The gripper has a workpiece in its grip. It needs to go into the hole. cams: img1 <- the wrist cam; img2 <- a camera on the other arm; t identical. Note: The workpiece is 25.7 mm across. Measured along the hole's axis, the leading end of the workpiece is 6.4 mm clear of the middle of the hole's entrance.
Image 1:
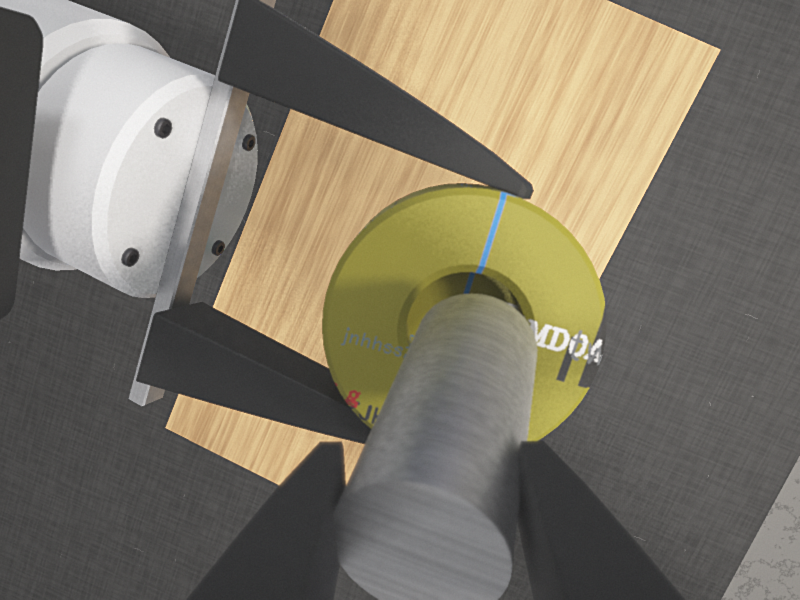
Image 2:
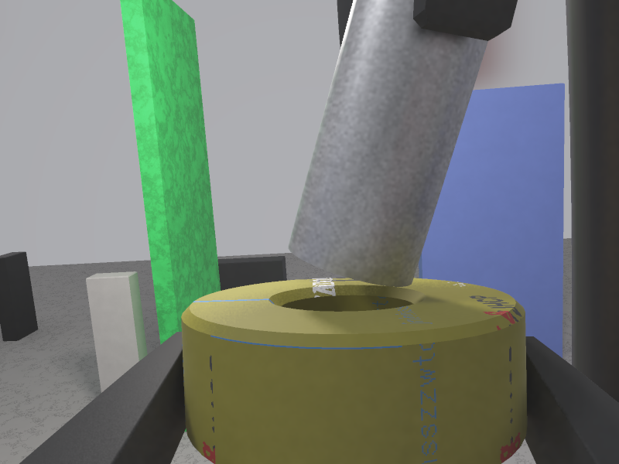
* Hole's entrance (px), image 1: (466,332)
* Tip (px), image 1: (475,347)
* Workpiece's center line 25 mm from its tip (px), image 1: (455,420)
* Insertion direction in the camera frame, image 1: [0.04, -0.23, 0.97]
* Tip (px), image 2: (349,262)
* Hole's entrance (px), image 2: (346,296)
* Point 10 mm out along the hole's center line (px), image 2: (345,245)
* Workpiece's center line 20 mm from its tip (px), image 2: (377,165)
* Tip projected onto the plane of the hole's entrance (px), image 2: (350,294)
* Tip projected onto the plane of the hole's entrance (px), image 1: (473,339)
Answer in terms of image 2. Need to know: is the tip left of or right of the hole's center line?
Right
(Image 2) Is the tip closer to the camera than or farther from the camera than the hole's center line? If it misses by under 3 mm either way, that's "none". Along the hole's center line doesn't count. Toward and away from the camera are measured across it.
none
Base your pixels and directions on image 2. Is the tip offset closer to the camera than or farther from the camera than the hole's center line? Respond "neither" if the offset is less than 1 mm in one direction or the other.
Farther
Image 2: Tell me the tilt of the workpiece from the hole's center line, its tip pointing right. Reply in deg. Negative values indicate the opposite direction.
-17.3
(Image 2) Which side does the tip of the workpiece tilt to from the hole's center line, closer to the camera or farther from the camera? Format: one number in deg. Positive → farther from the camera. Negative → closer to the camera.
6.9
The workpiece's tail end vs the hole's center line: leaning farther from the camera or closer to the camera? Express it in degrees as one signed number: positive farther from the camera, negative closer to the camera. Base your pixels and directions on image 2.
-6.9
